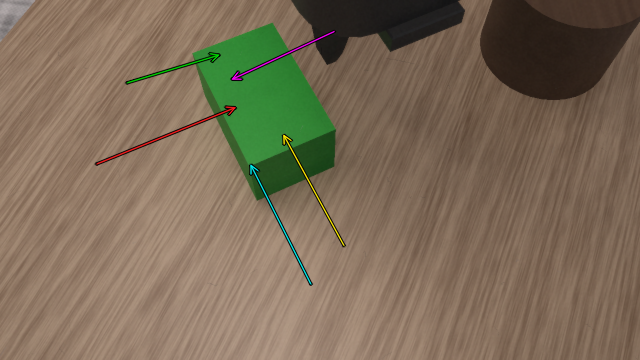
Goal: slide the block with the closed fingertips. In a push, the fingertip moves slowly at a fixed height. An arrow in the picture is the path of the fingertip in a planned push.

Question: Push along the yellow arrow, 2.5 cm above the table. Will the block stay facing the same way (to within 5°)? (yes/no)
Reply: yes
